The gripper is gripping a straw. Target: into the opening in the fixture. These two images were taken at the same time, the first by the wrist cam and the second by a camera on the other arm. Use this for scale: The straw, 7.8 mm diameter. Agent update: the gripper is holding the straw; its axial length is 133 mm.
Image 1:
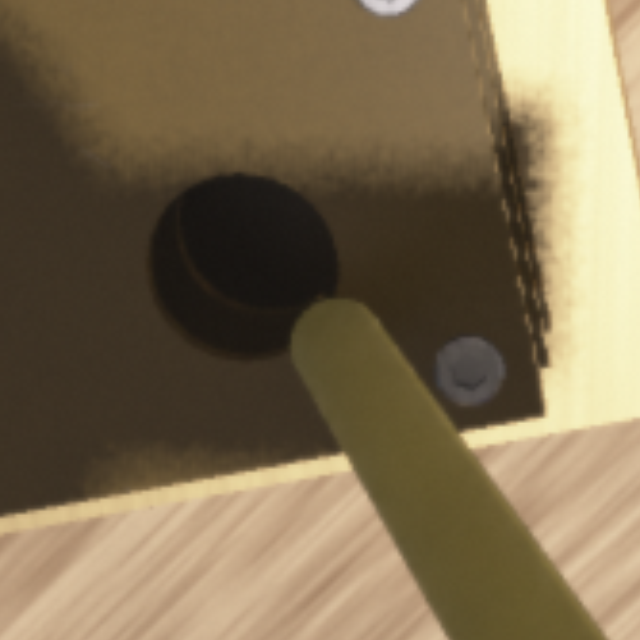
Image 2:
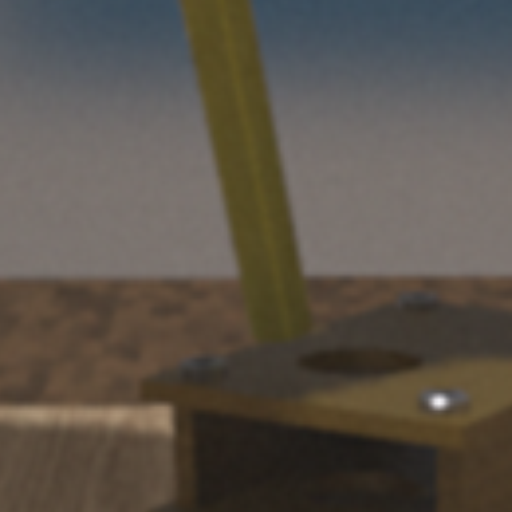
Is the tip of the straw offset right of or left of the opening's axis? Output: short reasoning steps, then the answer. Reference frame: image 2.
Tip at (282, 330), opening at (359, 361)
Gap along the axis ≈ 4.4 mm
Pushed straight in, it lands at (283, 365)
Its miss has a component of 76.4 px left
Scale that way ≈ 8.01 px/mm
Offset = 76.4 / 8.01 = 9.5 mm
Answer: Left
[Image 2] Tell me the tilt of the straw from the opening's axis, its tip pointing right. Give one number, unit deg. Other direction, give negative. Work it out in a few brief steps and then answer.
Tip at (282, 330)
30 mm back along its center line: (232, 82)
If it were straight, that would be at (277, 71)
The difference has a component of 43.9 px left
At about 8.72 px/mm, that's 43.9 / 8.72 = 5.0 mm
Its tail end leans asin(5.0 / 30) = 10° that way, so its tip points right
Answer: 10
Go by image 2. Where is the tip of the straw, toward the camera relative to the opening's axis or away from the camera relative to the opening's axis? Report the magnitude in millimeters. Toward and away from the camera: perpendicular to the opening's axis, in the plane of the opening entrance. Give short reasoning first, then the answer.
Image 2: tip at (282, 330), opening at (359, 361)
Image 1: tip at (337, 344), opening at (242, 268)
Let g be the gap along the axis, d the offset away from image 2's camera, and s the offset to the right in image 2
s ≈ -9.5 mm
In image 2 it looks 3.8 mm out along the axis: 0.98 g + 0.21 d = 3.8
In image 1 it looks 1.5 mm out along the axis: 0.25 g + 0.93 d - 0.27 s = 1.5
Solving: g = 4.4 mm, d = -2.3 mm
Answer: Toward, 2.3 mm
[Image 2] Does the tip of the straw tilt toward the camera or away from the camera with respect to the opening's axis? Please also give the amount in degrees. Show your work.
If it were straight, the straw would be seen about 79° from end-on
It's seen about 69° from end-on
Its tail end leans 79 - 69 = 10° toward the camera, so its tip points away from the camera
Answer: Away, 10°
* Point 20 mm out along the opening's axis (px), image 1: (209, 325)
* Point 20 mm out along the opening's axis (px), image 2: (359, 197)
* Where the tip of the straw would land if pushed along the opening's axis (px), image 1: (341, 331)
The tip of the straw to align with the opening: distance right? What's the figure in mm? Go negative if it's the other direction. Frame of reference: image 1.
-8.2
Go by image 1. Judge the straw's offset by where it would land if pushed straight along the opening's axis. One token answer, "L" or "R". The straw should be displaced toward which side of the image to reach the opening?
L
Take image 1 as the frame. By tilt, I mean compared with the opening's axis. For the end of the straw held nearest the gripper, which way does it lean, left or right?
right
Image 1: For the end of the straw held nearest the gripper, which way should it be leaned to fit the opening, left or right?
left
